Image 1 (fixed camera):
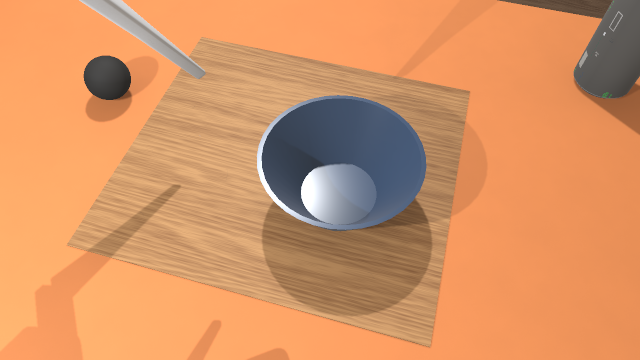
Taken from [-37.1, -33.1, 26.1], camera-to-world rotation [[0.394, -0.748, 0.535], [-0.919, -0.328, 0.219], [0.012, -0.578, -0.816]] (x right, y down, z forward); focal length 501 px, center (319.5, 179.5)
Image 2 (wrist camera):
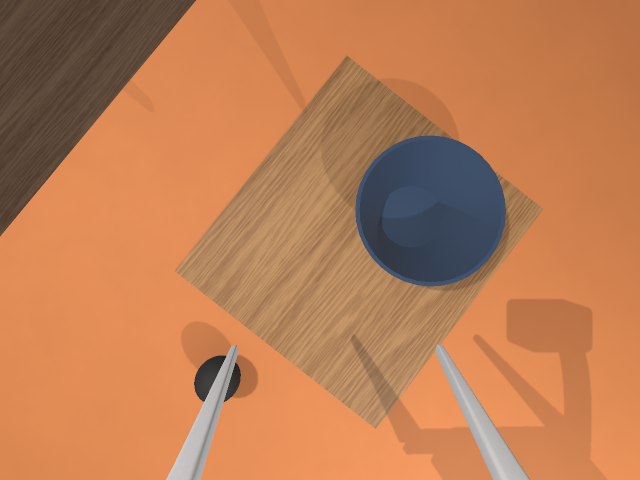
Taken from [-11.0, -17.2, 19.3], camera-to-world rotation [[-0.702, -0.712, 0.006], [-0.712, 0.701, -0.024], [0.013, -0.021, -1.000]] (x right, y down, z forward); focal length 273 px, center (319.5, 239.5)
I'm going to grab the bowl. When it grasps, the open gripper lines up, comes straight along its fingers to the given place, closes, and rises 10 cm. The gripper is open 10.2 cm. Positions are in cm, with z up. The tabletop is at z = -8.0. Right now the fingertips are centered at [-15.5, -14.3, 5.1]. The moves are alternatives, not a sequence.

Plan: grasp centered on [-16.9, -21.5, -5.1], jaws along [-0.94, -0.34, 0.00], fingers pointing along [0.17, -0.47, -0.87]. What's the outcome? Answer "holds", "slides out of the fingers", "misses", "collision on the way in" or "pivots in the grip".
slides out of the fingers

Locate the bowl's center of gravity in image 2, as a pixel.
[417, 214]

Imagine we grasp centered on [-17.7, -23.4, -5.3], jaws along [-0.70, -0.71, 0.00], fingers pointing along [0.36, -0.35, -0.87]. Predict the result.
It slips out as the fingers close.

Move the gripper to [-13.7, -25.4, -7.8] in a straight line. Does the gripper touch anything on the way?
Yes

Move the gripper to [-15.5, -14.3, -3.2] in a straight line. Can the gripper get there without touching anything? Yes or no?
Yes
